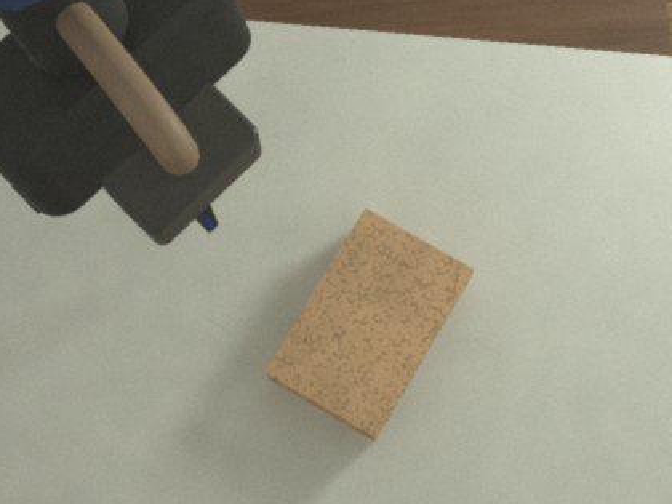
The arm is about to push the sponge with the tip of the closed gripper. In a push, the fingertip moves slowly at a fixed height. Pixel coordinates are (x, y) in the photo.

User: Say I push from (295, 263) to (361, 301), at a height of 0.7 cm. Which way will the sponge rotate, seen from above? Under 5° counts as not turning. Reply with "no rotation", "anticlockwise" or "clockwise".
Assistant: clockwise
